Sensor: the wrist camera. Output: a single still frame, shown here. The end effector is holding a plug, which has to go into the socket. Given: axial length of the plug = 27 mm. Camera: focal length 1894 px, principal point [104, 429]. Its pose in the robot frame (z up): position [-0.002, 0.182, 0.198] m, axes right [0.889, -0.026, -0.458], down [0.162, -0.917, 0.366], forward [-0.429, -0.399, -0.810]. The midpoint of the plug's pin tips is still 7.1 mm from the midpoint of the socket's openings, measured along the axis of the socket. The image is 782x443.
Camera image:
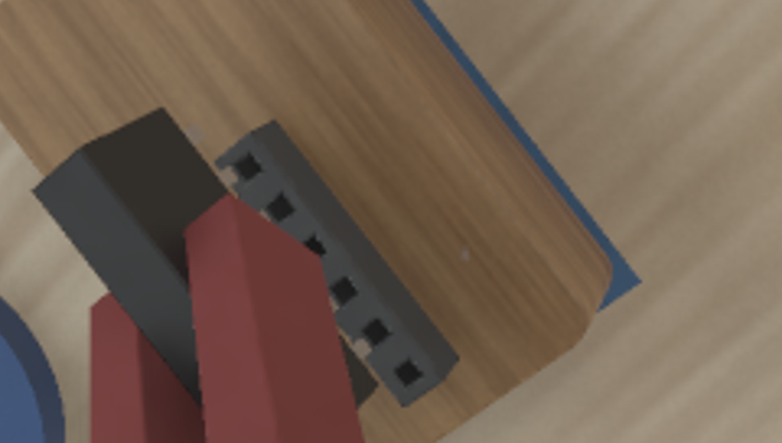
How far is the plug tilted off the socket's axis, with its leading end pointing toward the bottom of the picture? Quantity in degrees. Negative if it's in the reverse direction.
-3
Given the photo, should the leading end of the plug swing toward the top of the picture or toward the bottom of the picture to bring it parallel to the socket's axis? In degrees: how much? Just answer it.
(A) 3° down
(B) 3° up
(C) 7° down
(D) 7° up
A
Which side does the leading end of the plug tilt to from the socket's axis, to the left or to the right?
right
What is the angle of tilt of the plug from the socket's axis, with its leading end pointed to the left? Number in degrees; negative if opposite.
-3
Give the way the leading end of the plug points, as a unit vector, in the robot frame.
[-0.06, -0.05, -1.00]
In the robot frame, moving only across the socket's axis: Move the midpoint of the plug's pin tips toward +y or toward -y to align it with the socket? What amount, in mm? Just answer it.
-y, 4.0 mm
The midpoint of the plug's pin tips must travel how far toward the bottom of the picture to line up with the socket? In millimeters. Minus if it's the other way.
4.1
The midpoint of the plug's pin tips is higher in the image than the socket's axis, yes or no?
yes
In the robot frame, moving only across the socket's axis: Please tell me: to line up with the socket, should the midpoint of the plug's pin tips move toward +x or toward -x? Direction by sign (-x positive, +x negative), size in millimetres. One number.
-3.2
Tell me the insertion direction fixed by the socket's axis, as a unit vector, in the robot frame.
[-0.12, -0.11, -0.99]
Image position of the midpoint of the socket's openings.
[327, 271]
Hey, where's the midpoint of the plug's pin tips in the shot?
[278, 241]
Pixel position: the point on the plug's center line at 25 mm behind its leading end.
[179, 315]
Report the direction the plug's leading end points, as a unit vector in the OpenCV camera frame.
[0.40, -0.33, 0.85]
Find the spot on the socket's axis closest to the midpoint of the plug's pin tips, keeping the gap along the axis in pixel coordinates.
[309, 286]
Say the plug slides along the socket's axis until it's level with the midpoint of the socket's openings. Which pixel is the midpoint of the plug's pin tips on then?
[297, 227]
